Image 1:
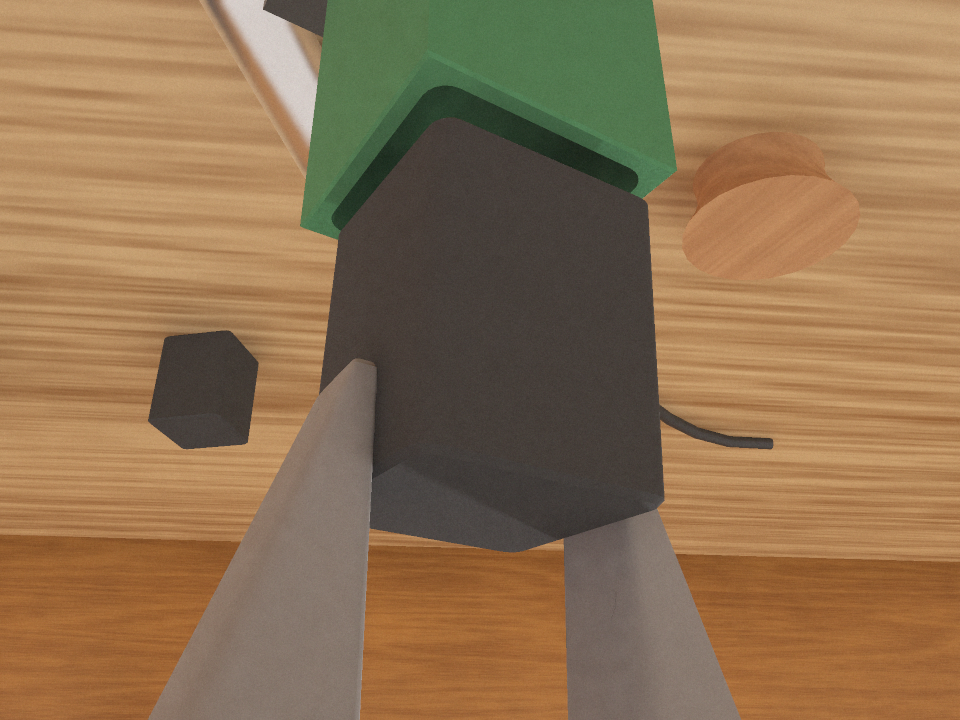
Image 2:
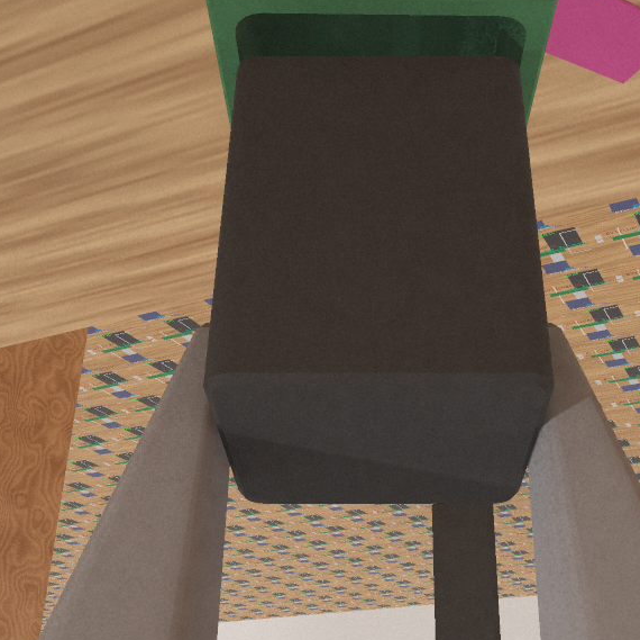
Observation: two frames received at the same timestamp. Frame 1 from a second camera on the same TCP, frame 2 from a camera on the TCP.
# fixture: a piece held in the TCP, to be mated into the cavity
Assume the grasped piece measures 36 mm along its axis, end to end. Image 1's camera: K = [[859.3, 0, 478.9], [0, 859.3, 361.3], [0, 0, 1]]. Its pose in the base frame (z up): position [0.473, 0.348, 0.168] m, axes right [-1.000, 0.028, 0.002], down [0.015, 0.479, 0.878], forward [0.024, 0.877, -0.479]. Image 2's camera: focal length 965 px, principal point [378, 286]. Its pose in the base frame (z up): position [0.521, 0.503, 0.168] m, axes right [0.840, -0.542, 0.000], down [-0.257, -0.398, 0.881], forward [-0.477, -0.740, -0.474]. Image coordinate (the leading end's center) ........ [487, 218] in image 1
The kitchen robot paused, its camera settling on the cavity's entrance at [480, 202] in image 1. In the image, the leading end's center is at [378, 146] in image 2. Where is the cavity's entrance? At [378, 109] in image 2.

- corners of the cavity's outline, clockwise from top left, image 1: [436, 77], [649, 177], [511, 291], [323, 225]
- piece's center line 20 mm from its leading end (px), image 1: [482, 369]
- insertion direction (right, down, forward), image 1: [0.00, -0.88, 0.48]
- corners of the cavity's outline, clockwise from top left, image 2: [231, 12], [530, 16], [494, 185], [259, 183]
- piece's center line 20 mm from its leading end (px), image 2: [378, 300]
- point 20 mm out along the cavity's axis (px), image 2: [379, 267]
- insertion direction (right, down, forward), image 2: [0.00, -0.88, 0.47]
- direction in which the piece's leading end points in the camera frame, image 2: [0.00, -0.84, 0.54]
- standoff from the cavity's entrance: 3.7 mm
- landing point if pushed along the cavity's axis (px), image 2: [378, 119]
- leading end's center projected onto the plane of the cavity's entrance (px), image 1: [487, 194]

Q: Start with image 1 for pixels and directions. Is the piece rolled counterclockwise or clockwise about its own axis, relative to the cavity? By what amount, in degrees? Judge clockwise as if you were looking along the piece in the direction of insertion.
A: 1° counterclockwise

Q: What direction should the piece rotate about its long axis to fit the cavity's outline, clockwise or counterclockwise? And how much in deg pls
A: 1° clockwise

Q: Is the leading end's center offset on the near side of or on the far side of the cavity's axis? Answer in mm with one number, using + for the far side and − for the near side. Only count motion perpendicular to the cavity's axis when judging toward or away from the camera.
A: -1.4

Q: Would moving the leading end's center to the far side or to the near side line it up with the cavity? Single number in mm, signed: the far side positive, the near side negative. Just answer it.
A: 1.4

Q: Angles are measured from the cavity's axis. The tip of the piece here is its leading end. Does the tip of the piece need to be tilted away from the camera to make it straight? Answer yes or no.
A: yes
